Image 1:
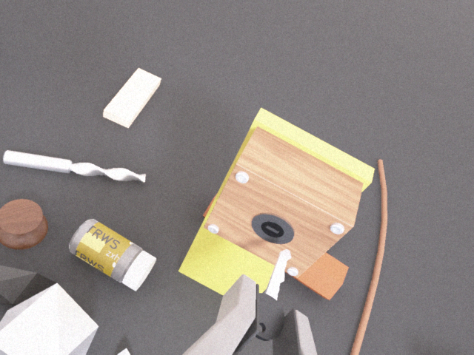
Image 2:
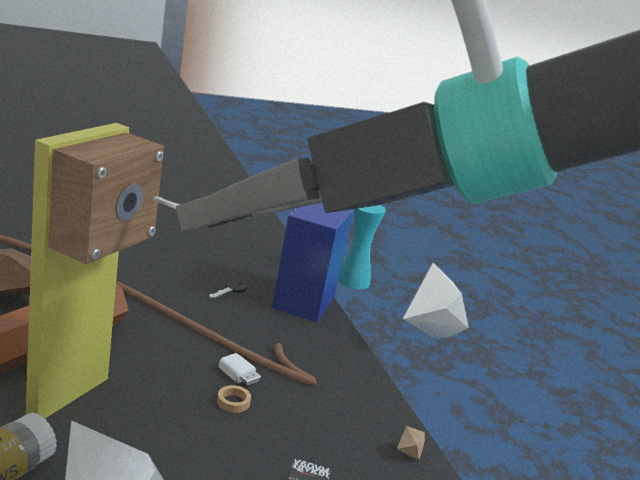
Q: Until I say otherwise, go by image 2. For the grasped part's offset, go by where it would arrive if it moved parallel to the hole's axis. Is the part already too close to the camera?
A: No
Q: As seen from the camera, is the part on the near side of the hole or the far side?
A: far
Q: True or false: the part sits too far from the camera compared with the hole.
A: True
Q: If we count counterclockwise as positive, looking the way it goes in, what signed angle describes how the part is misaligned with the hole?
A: -11°
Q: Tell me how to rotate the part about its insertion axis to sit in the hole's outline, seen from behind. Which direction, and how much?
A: Counterclockwise, 11 degrees
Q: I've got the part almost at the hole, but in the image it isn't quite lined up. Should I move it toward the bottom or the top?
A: bottom
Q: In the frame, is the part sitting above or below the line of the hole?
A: Above
